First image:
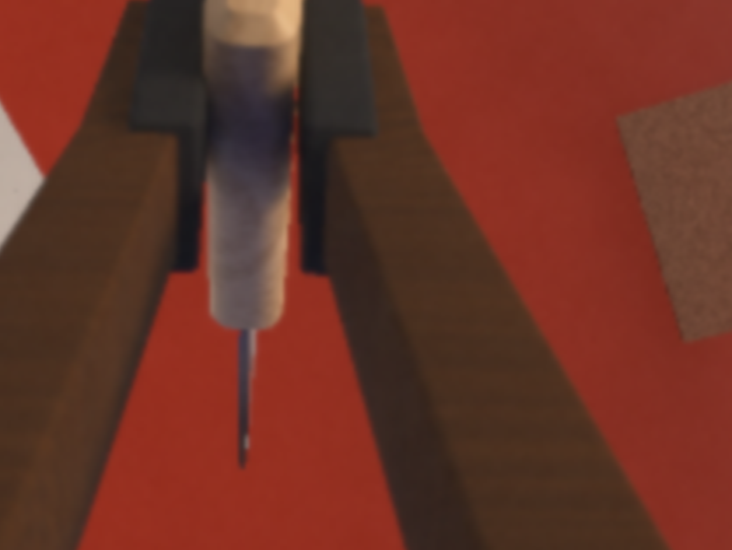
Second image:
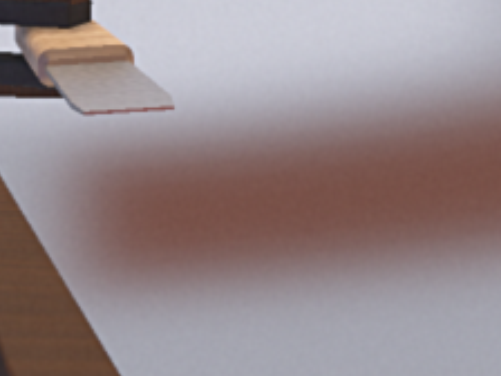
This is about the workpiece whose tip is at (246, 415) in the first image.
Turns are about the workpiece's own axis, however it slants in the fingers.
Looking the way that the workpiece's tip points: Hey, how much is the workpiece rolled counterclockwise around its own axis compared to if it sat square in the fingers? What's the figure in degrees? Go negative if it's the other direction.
-2.8
